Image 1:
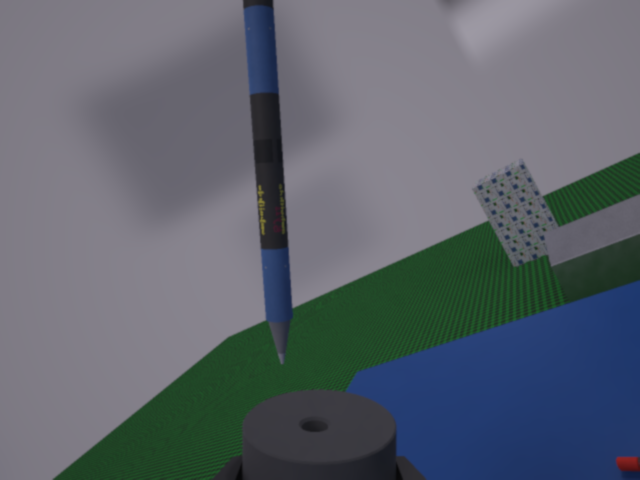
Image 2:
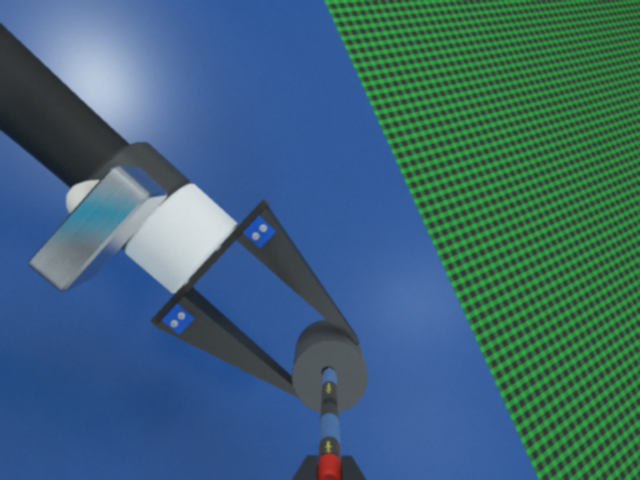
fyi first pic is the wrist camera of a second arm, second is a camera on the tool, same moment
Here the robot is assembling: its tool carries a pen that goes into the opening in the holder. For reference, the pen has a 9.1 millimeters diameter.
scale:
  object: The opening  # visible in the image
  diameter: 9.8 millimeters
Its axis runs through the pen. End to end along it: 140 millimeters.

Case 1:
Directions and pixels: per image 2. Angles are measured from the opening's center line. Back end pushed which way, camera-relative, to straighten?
Away from the camera.

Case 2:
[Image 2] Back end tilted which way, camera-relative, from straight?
Toward the camera.

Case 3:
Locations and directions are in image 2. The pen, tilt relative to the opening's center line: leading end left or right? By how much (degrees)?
Right, 1°

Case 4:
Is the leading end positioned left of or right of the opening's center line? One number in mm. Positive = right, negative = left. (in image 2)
+1.3

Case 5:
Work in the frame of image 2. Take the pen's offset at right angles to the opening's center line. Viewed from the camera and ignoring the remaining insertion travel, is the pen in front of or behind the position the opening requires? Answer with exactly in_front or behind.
in_front

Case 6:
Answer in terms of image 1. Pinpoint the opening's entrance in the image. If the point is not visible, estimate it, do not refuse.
(314, 424)

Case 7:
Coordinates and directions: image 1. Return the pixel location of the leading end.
(282, 363)

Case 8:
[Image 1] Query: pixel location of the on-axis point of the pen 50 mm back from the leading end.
(272, 217)

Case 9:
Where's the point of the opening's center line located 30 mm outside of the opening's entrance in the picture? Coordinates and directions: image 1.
(315, 343)

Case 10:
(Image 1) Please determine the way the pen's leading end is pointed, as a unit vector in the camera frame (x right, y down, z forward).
[0.05, 0.99, 0.15]

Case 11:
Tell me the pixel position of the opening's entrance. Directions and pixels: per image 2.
(328, 373)

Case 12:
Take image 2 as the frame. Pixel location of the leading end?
(329, 368)

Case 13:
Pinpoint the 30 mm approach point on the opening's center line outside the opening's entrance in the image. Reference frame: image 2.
(329, 391)

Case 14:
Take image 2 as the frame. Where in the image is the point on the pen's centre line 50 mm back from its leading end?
(329, 394)

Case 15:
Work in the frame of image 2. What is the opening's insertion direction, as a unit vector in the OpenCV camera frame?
[-0.01, -0.11, 0.99]

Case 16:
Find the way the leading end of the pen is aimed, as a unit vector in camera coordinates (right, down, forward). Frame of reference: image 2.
[0.02, 0.00, 1.00]

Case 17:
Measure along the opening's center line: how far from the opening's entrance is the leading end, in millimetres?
26.0 mm

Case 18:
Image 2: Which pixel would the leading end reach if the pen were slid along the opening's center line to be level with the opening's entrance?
(328, 354)

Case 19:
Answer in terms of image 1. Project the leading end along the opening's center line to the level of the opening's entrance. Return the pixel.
(282, 437)

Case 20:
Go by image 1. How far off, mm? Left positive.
11.4 mm

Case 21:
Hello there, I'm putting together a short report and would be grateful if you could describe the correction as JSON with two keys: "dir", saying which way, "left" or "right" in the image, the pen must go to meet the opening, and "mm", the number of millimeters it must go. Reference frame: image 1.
{"dir": "right", "mm": 11.4}
